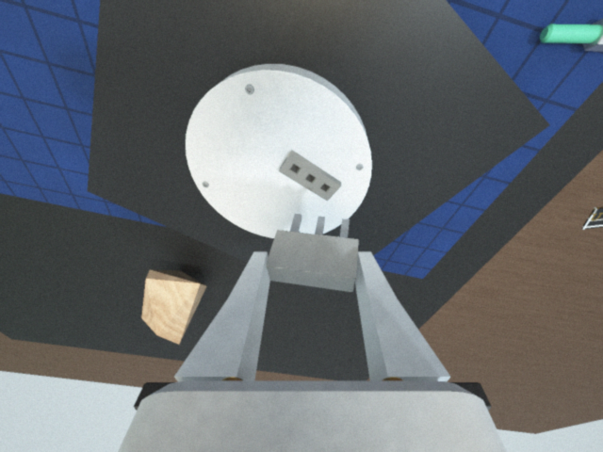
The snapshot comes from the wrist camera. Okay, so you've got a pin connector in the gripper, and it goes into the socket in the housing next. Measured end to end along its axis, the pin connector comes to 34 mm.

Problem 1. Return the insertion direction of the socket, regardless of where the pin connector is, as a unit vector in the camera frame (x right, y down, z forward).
[0.06, -0.68, 0.73]

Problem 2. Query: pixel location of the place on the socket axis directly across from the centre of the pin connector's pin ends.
(304, 226)

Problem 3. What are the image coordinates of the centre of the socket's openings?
(310, 179)

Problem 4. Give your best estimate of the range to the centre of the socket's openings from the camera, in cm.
16.9 cm

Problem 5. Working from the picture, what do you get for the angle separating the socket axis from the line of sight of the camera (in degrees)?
32

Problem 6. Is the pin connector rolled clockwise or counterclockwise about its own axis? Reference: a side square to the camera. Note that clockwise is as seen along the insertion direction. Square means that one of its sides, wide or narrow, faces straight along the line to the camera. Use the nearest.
Counterclockwise

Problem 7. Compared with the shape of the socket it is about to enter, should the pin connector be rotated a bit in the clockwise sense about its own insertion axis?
Yes

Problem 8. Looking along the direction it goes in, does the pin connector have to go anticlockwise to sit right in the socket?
No

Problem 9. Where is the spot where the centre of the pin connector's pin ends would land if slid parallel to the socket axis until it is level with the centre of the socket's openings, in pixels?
(324, 171)

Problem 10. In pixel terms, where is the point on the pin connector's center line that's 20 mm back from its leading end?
(315, 251)

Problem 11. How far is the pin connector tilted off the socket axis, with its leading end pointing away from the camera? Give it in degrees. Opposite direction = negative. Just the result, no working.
-9

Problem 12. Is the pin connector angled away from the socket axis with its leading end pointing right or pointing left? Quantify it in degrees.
5° right

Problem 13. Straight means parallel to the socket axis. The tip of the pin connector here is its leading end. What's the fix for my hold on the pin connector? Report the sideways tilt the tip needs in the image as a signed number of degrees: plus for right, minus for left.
-5°

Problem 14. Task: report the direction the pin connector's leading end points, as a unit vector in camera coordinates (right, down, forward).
[0.16, -0.77, 0.61]

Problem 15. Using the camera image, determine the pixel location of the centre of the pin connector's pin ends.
(321, 218)

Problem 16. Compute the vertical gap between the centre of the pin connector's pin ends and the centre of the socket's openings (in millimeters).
46.5

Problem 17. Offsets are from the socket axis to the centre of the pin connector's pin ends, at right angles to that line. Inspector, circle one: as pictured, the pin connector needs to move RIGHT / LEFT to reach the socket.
Left

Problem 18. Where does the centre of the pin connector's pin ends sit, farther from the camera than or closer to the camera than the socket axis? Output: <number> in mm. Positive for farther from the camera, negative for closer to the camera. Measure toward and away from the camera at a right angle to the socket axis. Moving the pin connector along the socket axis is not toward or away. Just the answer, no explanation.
-6.2
